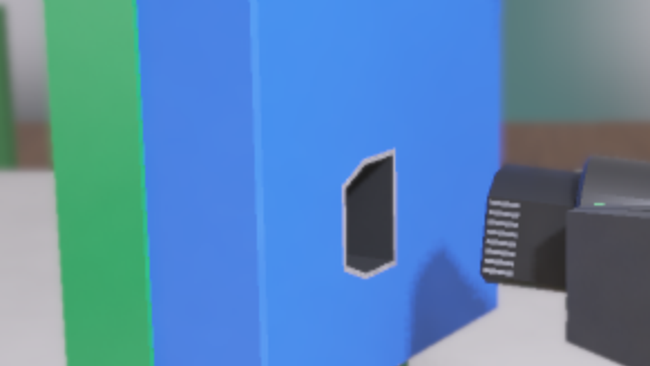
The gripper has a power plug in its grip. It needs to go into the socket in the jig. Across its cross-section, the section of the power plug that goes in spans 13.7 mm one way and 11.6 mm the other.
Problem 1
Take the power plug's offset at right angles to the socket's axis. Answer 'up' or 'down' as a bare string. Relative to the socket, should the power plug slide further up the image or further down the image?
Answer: down
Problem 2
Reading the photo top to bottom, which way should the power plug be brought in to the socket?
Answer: Toward the bottom
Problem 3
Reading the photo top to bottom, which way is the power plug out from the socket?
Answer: Toward the top
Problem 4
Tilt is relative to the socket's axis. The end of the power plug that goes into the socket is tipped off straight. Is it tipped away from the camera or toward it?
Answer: toward
